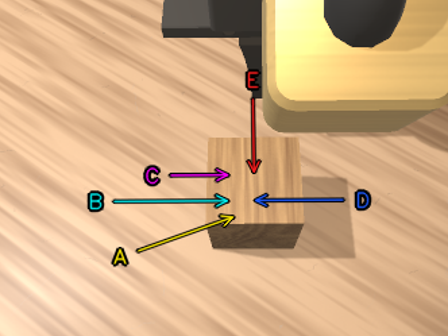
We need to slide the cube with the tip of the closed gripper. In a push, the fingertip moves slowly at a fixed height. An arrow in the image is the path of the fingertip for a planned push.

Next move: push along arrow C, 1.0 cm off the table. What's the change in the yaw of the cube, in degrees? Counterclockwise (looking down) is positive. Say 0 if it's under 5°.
-15
